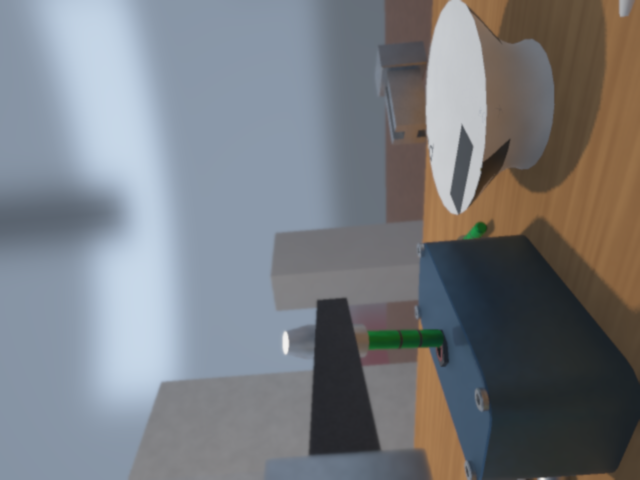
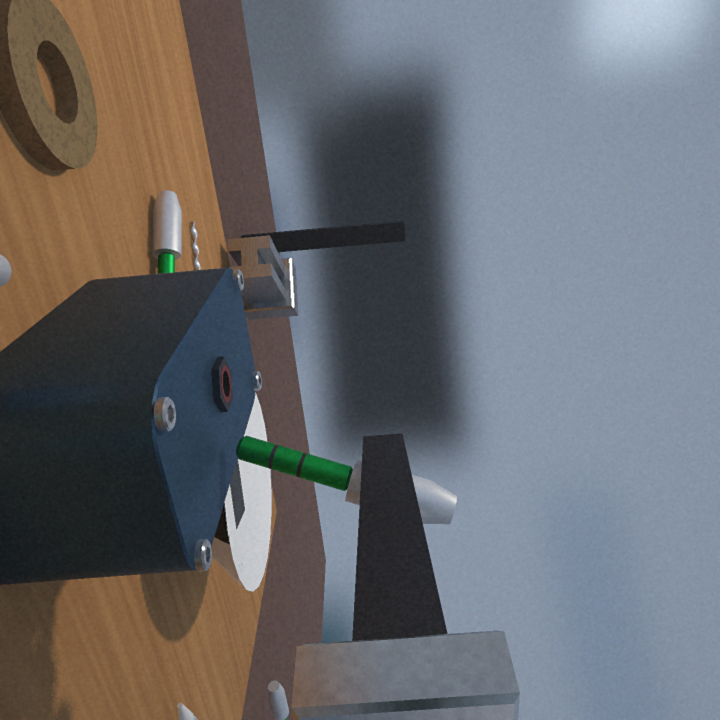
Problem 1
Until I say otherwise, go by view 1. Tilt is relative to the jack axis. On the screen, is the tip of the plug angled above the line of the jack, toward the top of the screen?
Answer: No
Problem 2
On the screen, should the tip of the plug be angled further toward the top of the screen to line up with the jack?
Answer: Yes
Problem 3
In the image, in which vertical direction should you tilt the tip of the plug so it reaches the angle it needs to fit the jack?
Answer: Up
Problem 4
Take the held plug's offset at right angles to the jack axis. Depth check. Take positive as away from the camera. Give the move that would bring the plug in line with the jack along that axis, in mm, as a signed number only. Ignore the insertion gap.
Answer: +15.8
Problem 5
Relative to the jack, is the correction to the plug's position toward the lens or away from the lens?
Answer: Away from the lens
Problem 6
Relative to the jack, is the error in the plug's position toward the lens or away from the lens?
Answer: Toward the lens
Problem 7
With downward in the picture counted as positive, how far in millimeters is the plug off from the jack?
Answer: -3.7 mm
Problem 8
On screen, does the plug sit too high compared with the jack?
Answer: Yes
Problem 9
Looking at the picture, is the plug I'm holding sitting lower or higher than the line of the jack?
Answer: higher
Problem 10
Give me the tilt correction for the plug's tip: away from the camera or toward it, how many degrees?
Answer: Toward the camera, 21°
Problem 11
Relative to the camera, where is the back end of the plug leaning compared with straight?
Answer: Toward the camera
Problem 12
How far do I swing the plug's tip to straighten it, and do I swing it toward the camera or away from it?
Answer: 21°, toward the camera
